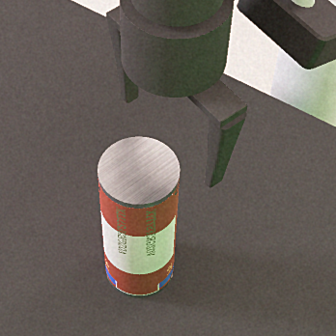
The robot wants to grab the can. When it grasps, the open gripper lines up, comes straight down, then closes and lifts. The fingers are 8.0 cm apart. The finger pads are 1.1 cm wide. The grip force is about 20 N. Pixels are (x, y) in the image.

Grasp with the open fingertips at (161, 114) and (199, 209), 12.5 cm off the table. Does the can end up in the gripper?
No.
